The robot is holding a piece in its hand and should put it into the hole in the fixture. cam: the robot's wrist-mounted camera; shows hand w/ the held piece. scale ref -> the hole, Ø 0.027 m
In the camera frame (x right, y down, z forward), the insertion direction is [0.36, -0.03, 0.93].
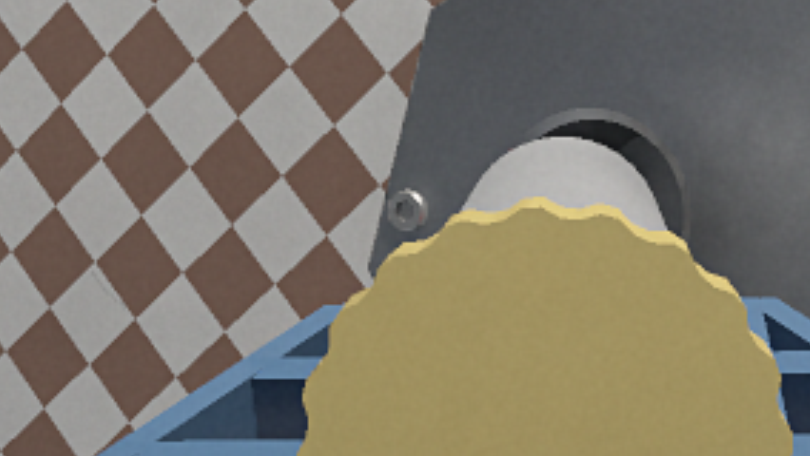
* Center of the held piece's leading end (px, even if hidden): (562, 235)
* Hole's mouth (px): (587, 214)
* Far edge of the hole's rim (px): (500, 223)
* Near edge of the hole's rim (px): (679, 205)
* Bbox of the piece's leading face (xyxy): [473, 146, 651, 322]
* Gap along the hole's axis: 25 mm
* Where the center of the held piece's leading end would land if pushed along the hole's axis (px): (624, 227)
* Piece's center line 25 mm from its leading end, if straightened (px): (482, 244)

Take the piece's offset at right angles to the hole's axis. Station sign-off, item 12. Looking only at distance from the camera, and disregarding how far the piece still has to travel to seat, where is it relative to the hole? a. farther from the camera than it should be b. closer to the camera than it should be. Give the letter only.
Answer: b

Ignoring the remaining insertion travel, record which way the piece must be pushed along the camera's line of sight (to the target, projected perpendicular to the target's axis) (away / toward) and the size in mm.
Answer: Away, 5 mm

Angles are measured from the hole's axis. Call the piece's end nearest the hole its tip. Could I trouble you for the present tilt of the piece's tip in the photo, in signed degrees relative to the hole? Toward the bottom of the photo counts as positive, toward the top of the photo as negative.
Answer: -8°

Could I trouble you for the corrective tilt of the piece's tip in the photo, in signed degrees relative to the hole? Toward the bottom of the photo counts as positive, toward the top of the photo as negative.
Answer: +8°

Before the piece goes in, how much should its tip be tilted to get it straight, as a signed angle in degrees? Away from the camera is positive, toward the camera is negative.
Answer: -19°

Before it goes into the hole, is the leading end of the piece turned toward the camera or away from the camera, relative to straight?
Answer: away
